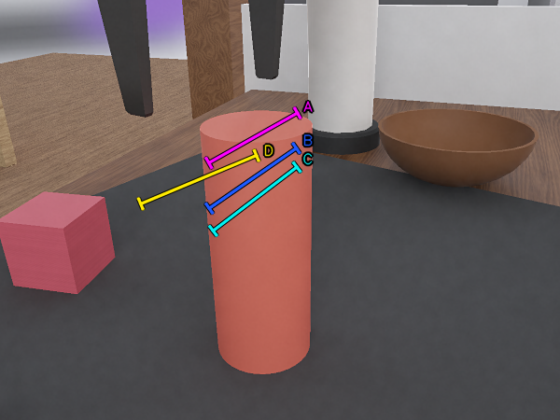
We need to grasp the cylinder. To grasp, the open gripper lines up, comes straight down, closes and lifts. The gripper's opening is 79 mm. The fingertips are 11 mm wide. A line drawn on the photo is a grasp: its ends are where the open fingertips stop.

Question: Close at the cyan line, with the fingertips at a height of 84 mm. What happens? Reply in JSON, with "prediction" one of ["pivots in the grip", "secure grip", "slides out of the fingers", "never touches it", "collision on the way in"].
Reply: {"prediction": "secure grip"}
